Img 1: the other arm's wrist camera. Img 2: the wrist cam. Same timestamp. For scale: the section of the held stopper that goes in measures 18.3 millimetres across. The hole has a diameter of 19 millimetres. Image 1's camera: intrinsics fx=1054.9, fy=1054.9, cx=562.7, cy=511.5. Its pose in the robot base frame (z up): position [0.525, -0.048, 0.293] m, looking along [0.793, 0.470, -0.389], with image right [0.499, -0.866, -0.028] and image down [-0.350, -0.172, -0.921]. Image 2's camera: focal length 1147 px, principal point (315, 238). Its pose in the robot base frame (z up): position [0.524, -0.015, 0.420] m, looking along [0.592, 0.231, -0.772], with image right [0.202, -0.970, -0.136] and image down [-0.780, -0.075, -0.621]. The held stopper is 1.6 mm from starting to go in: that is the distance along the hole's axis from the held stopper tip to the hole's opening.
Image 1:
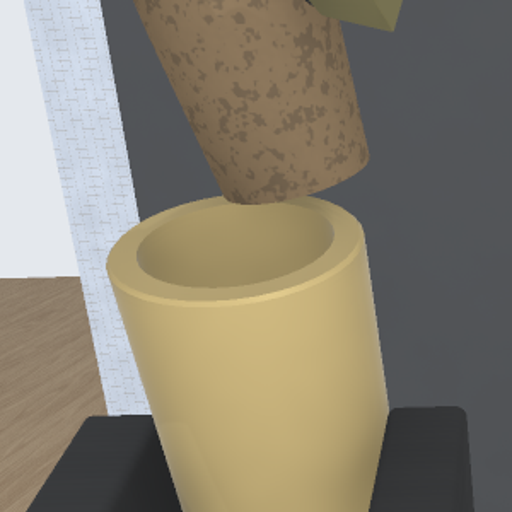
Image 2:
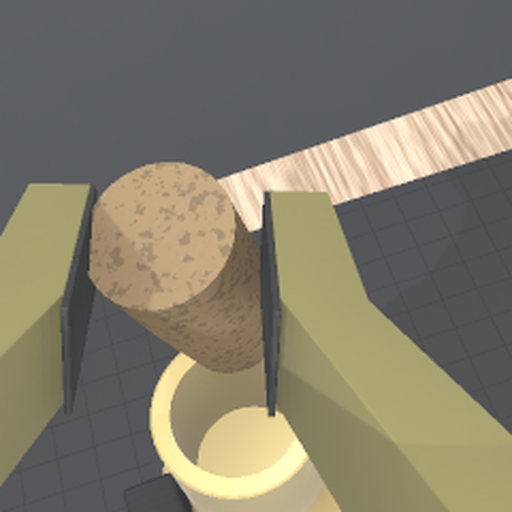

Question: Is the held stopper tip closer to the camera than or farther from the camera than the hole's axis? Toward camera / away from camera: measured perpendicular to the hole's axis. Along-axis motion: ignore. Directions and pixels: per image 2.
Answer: farther
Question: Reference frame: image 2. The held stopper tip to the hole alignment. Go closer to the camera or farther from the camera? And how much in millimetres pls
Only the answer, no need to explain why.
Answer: closer, 12.9 mm
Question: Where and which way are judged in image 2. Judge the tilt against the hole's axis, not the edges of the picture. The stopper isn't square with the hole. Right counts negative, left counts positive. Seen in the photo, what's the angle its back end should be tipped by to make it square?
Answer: -10°
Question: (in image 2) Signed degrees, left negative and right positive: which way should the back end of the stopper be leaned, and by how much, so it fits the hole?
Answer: +10°
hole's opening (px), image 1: (236, 241)
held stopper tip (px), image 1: (296, 174)
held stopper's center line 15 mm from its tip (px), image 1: (246, 25)
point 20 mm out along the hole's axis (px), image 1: (188, 26)
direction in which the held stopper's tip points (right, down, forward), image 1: [0.18, 0.79, 0.59]
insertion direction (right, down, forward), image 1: [0.01, 0.77, 0.64]
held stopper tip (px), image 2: (232, 320)
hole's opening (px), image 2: (235, 411)
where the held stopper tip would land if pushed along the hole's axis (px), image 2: (233, 324)
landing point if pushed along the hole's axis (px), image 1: (299, 188)
